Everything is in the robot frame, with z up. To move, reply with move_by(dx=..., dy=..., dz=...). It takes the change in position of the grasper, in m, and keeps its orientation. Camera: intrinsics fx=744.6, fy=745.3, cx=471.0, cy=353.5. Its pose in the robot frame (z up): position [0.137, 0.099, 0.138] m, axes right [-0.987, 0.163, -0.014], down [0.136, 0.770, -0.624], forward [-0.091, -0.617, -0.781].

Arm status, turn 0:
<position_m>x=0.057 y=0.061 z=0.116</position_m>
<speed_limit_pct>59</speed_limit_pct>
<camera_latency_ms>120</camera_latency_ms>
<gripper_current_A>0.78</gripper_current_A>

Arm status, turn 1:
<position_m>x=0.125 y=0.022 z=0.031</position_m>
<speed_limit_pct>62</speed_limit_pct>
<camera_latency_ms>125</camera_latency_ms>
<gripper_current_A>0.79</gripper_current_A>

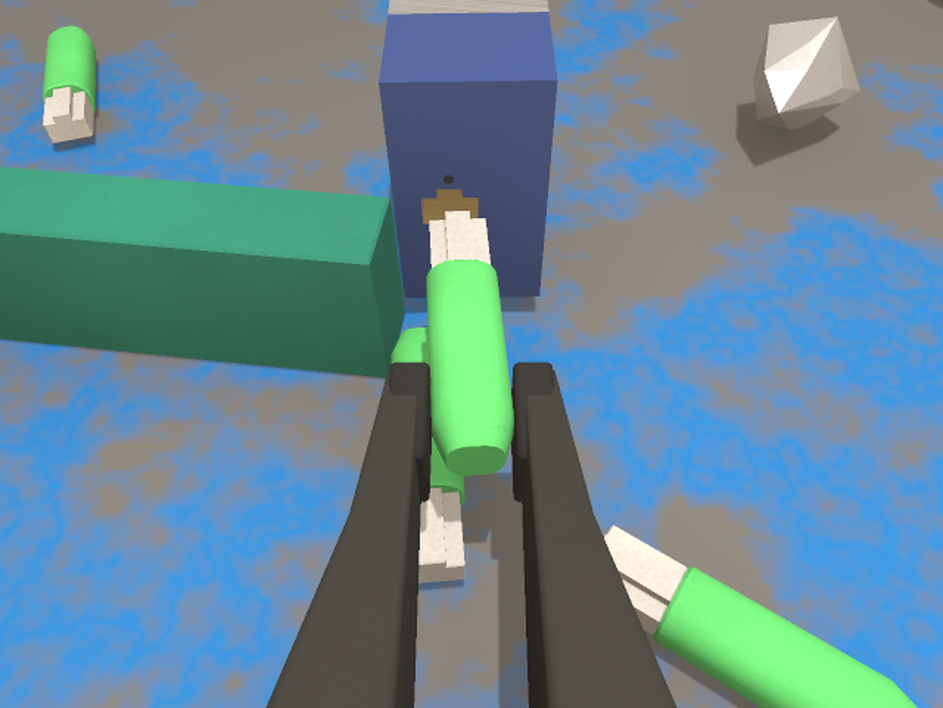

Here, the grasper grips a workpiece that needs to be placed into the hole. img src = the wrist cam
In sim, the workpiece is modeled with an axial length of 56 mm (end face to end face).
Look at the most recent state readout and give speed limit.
62%
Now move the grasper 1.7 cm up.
move_by(dx=0.000, dy=0.000, dz=0.017)
